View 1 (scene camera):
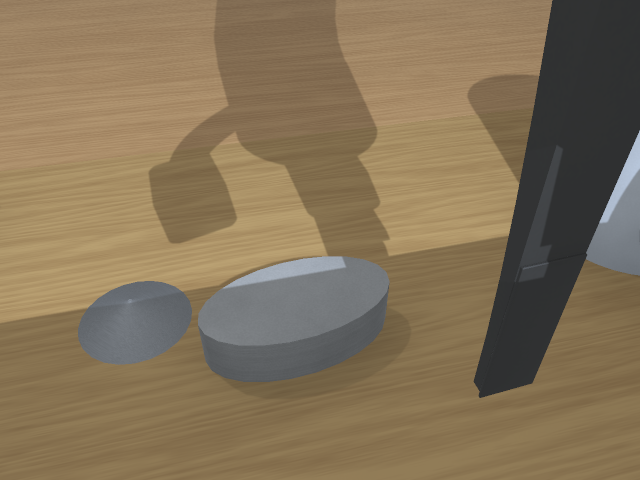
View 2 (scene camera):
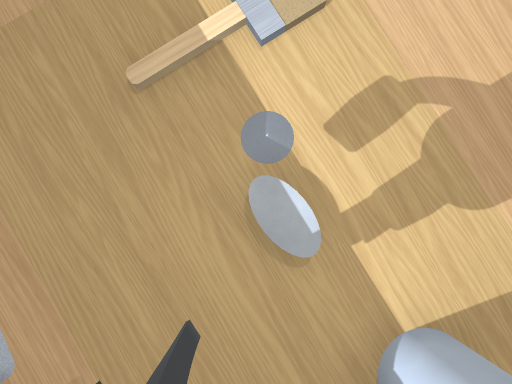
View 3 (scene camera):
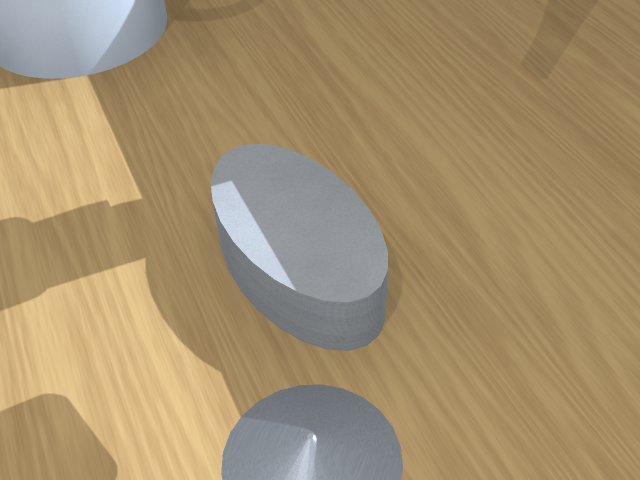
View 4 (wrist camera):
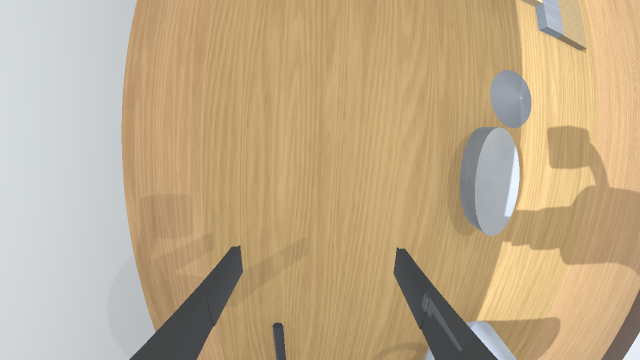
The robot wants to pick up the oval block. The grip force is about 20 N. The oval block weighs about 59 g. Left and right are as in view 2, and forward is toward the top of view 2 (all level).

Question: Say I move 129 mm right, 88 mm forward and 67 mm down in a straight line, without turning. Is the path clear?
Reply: No
